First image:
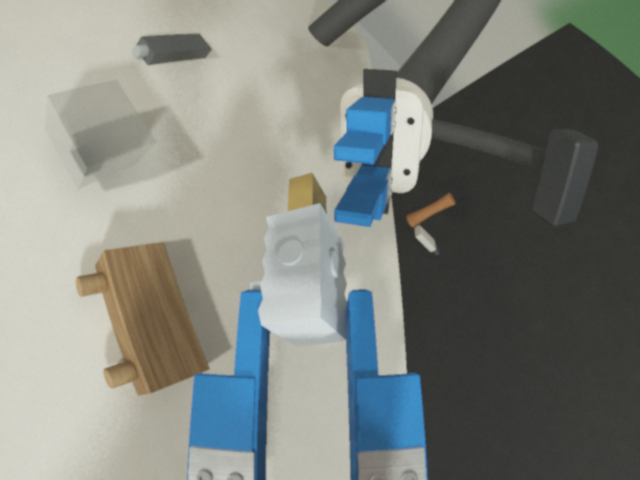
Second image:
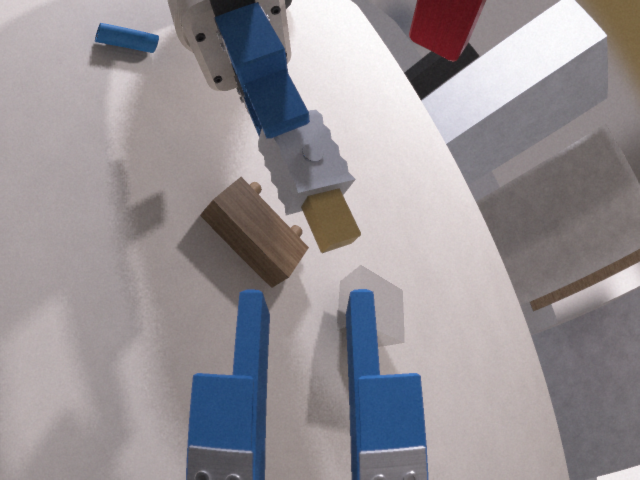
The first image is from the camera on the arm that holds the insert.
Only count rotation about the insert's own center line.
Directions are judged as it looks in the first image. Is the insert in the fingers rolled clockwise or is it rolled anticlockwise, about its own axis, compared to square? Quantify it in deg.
Anticlockwise, 22°

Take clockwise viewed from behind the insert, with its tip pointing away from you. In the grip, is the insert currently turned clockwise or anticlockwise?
Anticlockwise
